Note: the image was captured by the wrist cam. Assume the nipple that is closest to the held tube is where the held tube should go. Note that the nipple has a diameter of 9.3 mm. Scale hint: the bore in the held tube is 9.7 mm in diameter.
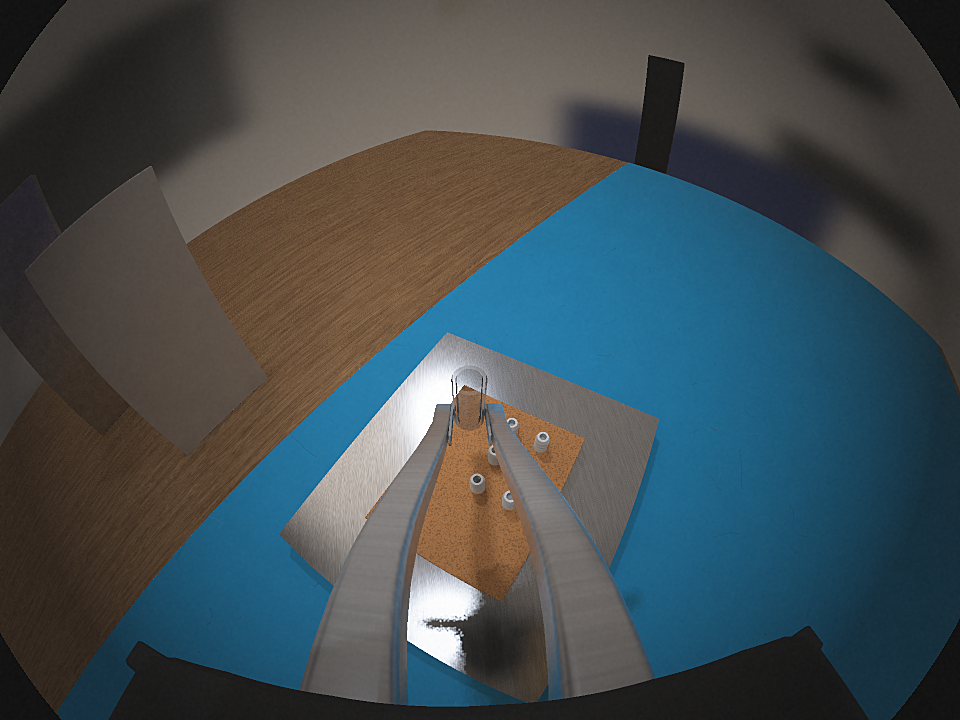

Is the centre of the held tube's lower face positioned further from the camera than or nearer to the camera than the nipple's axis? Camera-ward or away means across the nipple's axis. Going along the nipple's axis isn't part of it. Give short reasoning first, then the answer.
Bottom at [469, 417], nipple at [477, 479]
Gap along the axis ≈ 65.9 mm
Pushed straight on, it lands at [475, 475]
Its miss has a component of 3.9 px further from the camera
Scale that way ≈ 1.58 px/mm
Offset = 3.9 / 1.58 = 2.5 mm
=> further

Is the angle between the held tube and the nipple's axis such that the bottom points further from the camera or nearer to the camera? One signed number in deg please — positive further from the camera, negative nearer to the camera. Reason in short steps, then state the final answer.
If it were straight, the held tube would be seen about 31° from end-on
It's seen about 29° from end-on
Its back end leans 31 - 29 = 2° nearer to the camera, so its bottom points further from the camera
=> 2

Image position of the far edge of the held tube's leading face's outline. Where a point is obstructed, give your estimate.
[467, 404]

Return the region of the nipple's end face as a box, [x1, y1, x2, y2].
[470, 473, 483, 484]

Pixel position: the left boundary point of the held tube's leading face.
[453, 418]

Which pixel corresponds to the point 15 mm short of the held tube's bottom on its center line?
[469, 398]

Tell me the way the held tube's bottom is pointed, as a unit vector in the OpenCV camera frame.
[-0.02, 0.61, 0.79]

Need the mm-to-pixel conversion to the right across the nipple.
1.7

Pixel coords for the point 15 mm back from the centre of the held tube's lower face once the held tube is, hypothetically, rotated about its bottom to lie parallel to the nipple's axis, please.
[466, 396]
